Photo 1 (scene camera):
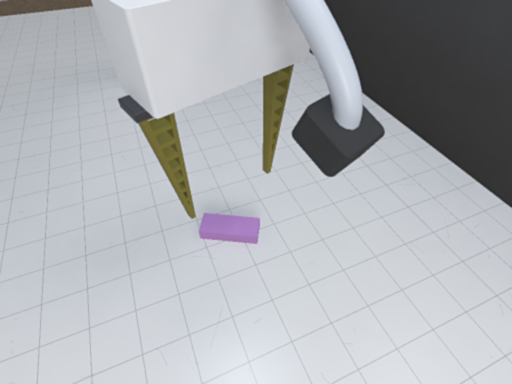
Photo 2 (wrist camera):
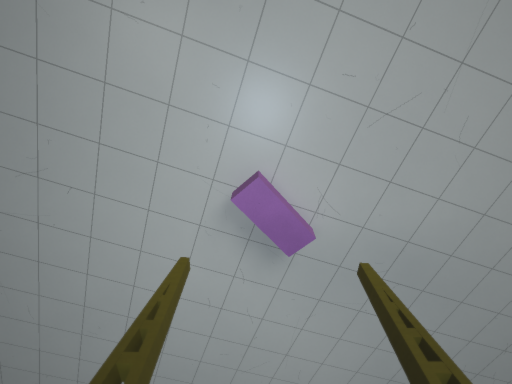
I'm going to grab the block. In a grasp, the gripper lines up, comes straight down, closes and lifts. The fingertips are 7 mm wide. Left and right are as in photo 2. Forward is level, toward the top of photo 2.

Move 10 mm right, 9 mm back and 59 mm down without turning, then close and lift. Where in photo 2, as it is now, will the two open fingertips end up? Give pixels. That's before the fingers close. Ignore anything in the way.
(225, 219) and (340, 222)

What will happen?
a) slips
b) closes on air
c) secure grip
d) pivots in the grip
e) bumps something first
c

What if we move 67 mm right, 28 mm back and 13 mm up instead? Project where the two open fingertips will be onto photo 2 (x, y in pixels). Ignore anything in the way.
(326, 329) and (496, 334)

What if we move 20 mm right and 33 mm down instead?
(236, 227) and (372, 232)

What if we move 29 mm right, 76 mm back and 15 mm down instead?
(250, 339) and (375, 343)
